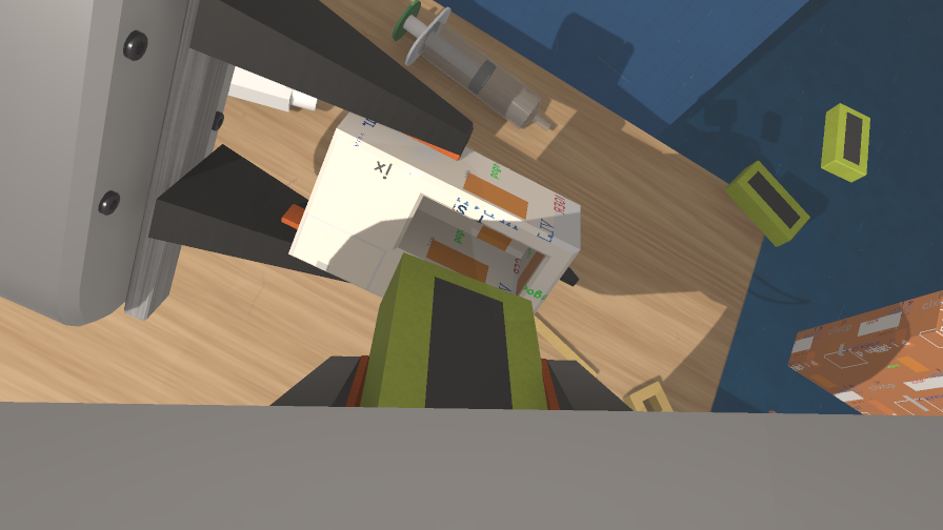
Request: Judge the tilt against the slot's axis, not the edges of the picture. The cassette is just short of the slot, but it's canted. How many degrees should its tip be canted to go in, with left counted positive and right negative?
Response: -7.4°
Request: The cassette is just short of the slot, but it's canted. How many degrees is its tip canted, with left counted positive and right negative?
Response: +7.4°
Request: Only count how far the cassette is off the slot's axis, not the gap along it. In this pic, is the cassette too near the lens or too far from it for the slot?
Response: Too far
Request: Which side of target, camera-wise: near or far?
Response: Far.
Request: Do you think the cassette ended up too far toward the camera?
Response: No
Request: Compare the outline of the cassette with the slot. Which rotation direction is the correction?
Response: Clockwise
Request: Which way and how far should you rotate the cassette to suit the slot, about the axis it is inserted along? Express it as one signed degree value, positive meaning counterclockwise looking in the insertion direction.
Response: -1.8°
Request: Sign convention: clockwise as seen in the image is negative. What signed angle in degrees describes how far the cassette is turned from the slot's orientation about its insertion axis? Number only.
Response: 1.8
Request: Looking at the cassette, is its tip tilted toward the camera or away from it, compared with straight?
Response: away
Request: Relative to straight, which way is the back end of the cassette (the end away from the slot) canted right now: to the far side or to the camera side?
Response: Camera side
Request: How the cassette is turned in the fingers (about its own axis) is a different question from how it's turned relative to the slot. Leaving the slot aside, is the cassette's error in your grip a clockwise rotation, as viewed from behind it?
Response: Yes
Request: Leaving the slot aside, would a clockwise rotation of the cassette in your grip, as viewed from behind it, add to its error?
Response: Yes
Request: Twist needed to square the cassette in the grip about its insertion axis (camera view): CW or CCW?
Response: CCW
